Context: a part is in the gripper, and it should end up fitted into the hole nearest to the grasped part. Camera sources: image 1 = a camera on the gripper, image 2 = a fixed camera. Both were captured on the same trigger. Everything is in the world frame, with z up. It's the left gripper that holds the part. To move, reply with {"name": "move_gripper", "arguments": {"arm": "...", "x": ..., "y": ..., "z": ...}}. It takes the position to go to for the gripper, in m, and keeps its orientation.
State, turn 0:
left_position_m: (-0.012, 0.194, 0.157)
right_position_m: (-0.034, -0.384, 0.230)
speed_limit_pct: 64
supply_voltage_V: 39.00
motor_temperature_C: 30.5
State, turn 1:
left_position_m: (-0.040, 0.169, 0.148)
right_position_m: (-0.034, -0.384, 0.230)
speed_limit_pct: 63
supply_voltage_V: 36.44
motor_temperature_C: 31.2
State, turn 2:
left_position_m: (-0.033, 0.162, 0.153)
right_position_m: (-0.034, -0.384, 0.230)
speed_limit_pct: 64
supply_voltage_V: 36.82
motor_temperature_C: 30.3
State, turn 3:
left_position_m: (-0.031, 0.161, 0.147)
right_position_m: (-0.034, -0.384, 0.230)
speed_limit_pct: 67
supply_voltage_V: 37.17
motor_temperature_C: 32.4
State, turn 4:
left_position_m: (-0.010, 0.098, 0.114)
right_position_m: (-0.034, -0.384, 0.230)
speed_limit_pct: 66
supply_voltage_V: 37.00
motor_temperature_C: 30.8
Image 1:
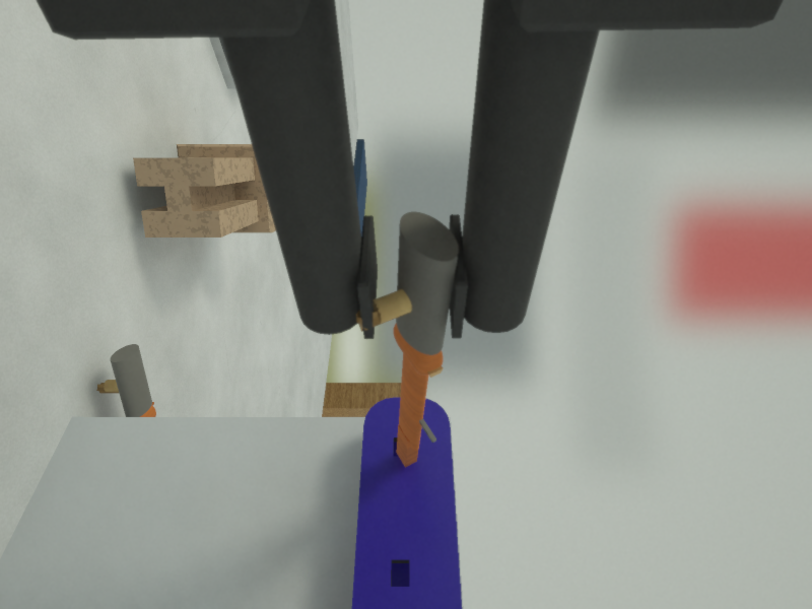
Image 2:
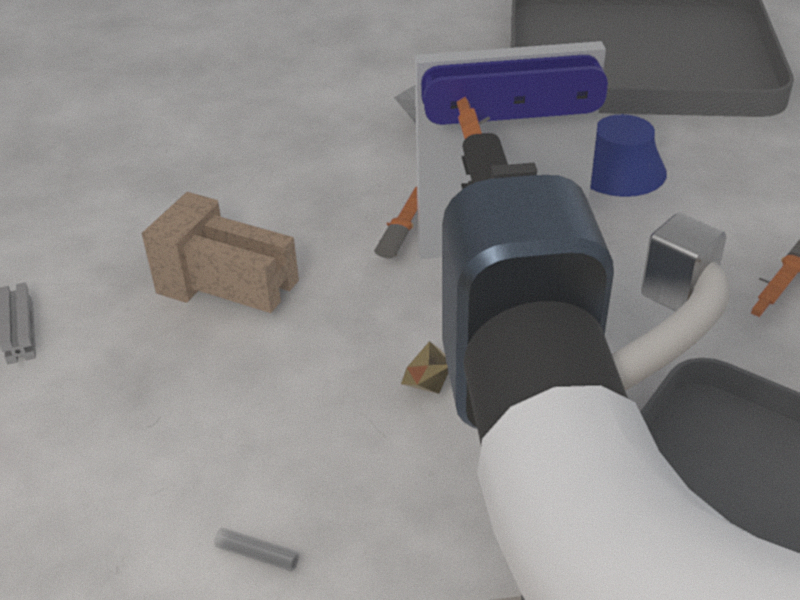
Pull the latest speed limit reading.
66%
